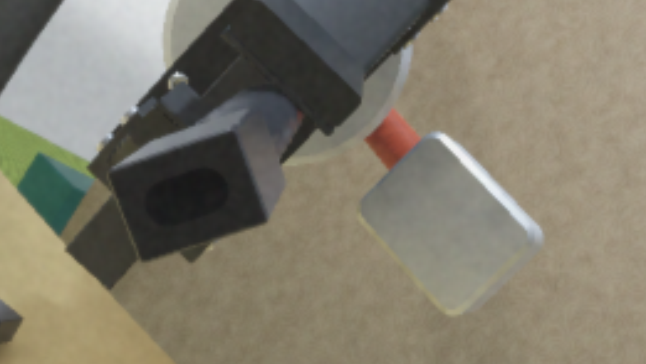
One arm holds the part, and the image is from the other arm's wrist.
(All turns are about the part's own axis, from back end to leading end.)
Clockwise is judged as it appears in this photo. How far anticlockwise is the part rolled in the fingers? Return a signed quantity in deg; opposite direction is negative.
-27
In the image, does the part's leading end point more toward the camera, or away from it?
Toward
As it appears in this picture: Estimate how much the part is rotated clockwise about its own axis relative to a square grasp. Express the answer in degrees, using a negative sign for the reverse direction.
27
